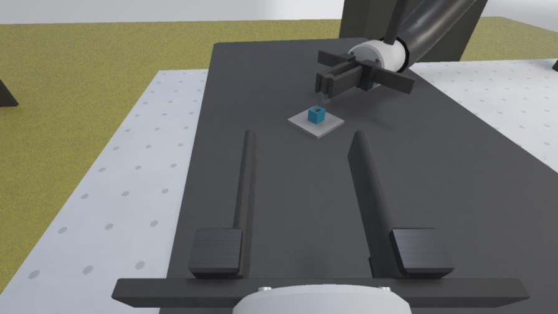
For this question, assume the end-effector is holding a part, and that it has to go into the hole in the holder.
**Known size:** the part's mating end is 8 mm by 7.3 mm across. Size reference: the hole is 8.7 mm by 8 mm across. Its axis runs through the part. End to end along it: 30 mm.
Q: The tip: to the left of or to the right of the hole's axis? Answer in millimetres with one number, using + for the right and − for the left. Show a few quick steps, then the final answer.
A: Tip at (325, 101), hole at (317, 109)
Gap along the axis ≈ 12.0 mm
Pushed straight in, it lands at (323, 111)
Its miss has a component of 6.8 px to the right
Scale that way ≈ 0.87 px/mm
Offset = 6.8 / 0.87 = 7.8 mm
So: 7.8
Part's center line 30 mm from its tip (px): (328, 75)
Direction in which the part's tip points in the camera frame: [0.00, 0.76, 0.65]
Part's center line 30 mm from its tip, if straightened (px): (328, 75)
